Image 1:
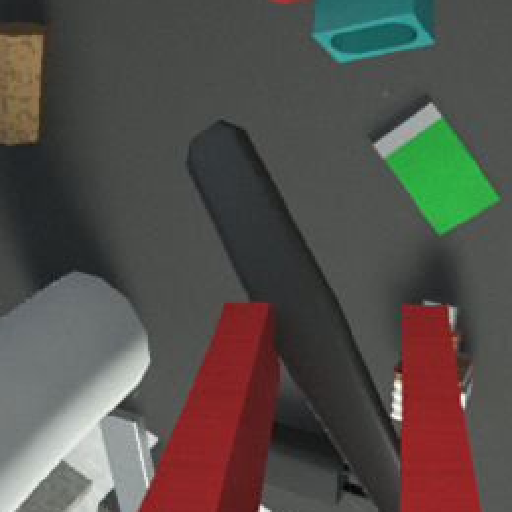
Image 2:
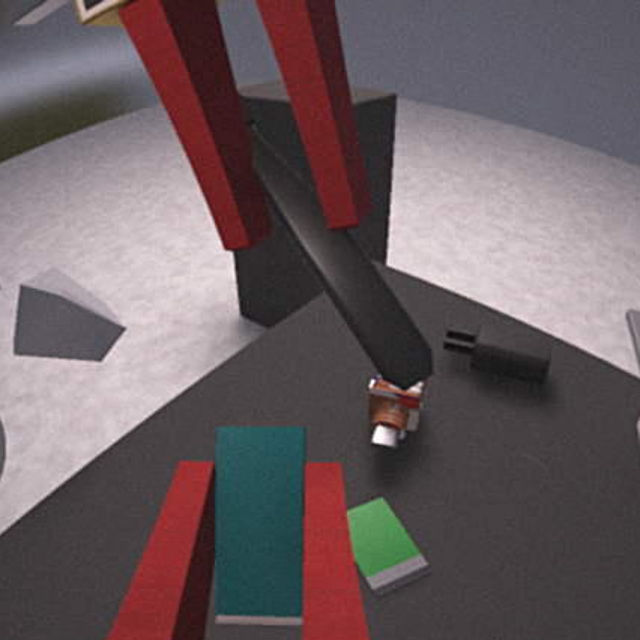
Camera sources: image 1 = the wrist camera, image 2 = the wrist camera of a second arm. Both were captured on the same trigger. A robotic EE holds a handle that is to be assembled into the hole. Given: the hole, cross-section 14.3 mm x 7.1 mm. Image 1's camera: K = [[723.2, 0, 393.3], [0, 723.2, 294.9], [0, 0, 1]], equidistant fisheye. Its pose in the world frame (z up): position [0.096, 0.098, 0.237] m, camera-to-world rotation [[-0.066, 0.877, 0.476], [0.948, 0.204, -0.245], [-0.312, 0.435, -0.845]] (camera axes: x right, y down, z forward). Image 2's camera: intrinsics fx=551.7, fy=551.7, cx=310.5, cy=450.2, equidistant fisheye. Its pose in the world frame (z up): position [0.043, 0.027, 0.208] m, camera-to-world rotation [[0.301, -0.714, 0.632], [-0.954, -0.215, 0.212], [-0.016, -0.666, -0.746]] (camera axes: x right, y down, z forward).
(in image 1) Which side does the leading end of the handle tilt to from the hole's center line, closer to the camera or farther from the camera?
farther
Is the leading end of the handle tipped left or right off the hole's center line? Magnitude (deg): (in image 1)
left, 27 deg
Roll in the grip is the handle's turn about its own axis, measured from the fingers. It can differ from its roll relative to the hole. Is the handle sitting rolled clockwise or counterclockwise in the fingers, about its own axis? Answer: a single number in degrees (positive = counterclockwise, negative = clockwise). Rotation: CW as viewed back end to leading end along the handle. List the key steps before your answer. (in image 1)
Across its leading end, its midline runs from (191, 145) to (225, 121)
Square in the fingers, that would run from (189, 142) to (227, 124)
So it's rolled about 17° counterclockwise
=> 17
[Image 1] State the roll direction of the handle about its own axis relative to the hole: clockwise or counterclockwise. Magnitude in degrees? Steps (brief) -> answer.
Across its leading end, its midline runs from (191, 145) to (225, 121)
Matched to the hole, that would run from (193, 146) to (223, 120)
So it's rolled about 9° clockwise
=> clockwise, 9 deg
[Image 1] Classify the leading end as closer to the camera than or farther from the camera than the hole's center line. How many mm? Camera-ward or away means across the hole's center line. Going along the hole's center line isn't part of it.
farther, 18.7 mm
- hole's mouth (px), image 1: (373, 38)
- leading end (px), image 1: (208, 133)
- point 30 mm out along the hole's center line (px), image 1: (365, 221)
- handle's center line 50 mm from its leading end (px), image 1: (337, 385)
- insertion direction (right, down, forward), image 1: [0.03, -0.98, 0.20]
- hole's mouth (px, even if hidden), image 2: (262, 429)
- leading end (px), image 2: (419, 382)
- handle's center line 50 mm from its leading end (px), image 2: (294, 201)
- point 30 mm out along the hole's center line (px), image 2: (266, 286)
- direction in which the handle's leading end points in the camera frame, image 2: [0.52, 0.85, -0.11]
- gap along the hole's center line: 10.3 mm
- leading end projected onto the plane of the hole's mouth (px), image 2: (420, 432)
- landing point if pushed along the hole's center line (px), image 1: (215, 80)
